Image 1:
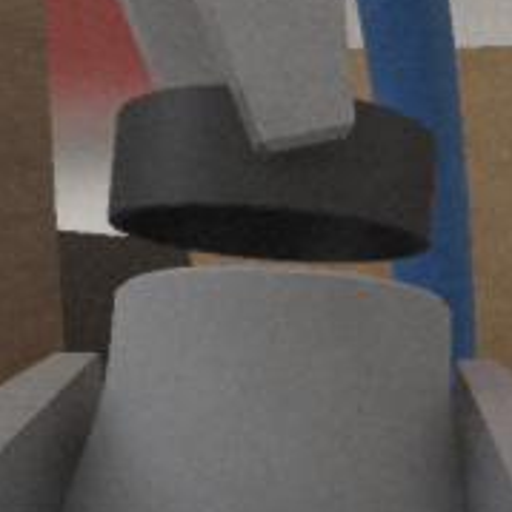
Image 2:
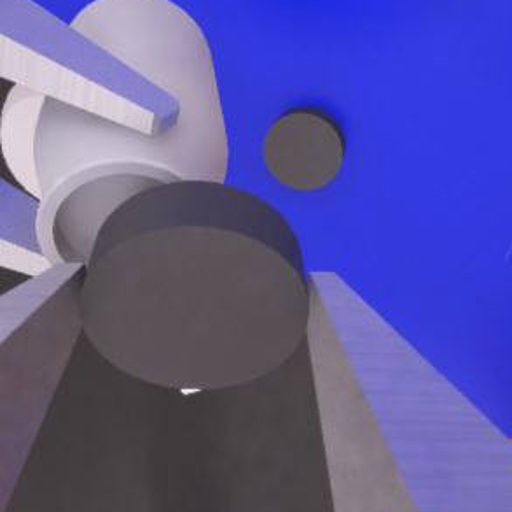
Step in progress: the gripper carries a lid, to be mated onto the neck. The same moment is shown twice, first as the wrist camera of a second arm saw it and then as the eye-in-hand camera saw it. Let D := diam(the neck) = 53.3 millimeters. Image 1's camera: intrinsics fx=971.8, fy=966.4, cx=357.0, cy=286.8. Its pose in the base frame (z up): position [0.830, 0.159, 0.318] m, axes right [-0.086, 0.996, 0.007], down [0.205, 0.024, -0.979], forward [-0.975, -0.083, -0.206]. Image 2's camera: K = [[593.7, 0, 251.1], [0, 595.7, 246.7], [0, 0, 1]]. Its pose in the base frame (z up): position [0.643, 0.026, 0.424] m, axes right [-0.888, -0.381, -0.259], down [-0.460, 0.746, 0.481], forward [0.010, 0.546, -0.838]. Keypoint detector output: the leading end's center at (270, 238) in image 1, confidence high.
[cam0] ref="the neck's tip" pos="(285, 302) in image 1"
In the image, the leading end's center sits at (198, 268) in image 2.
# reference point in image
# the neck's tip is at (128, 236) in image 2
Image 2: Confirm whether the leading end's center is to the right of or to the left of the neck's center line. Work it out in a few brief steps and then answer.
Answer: Leading end at (198, 268), neck at (128, 236)
Gap along the axis ≈ 15.6 mm
Pushed straight on, it lands at (195, 234)
Its miss has a component of 66.6 px to the right
Scale that way ≈ 3.36 px/mm
Offset = 66.6 / 3.36 = 19.8 mm
Final answer: Right
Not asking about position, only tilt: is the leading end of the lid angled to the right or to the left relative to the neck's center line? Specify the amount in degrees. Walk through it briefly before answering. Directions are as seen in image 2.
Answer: Leading end at (198, 268)
10 mm back along its center line: (197, 292)
If it were straight, that would be at (200, 292)
The difference has a component of 3.5 px to the left
At about 3.71 px/mm, that's 3.5 / 3.71 = 0.9 mm
Its back end leans asin(0.9 / 10) = 5° that way, so its leading end points to the right
Final answer: Right, 5°
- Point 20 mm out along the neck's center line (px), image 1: (292, 184)
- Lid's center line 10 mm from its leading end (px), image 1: (274, 185)
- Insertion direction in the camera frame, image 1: [-0.04, 0.98, -0.21]
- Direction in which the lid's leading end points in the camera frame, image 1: [-0.07, 0.99, -0.12]
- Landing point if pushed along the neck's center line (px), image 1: (265, 321)
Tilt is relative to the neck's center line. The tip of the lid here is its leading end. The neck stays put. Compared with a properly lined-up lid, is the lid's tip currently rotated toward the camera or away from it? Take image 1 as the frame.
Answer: The tip is rotated 5° away from the camera.
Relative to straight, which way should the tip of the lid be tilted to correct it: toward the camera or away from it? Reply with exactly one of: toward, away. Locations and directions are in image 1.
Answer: toward
